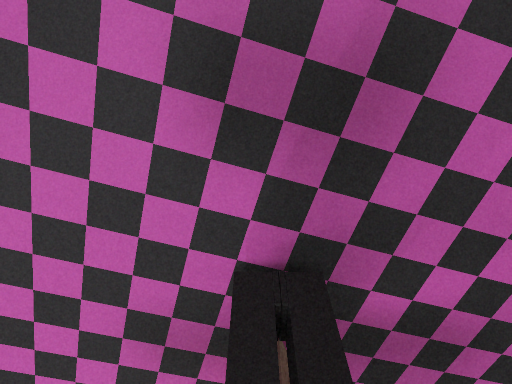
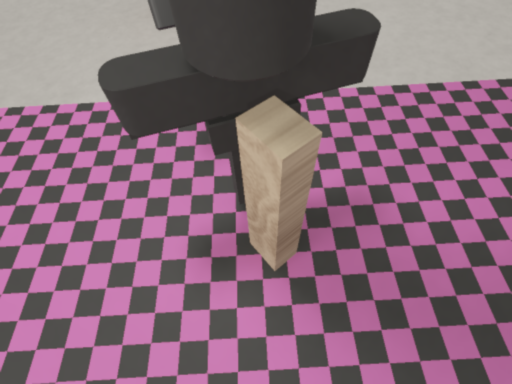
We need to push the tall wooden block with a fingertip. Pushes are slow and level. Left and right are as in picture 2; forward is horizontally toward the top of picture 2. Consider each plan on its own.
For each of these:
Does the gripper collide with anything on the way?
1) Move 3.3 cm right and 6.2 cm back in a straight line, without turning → Yes
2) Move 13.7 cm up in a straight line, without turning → No
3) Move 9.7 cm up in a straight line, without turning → No
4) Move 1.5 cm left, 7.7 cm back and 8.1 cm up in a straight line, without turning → Yes
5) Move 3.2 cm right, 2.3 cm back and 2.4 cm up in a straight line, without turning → Yes
